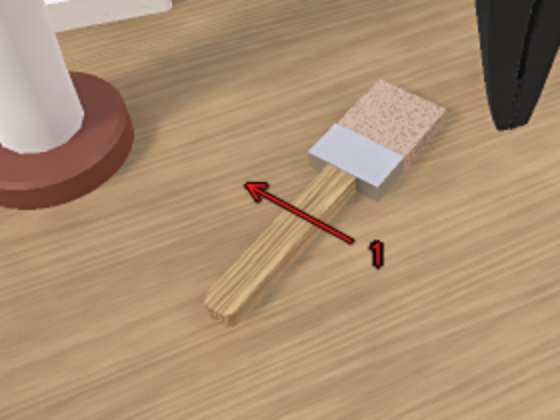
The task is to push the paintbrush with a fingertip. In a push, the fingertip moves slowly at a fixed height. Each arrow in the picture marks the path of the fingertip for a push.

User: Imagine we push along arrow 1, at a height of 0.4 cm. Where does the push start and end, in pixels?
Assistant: From [351, 241] to [247, 185]

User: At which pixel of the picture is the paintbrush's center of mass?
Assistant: [344, 175]

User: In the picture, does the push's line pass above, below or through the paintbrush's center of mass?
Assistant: Below it

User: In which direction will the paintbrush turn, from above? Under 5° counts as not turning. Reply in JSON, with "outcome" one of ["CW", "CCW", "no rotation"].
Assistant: {"outcome": "CW"}
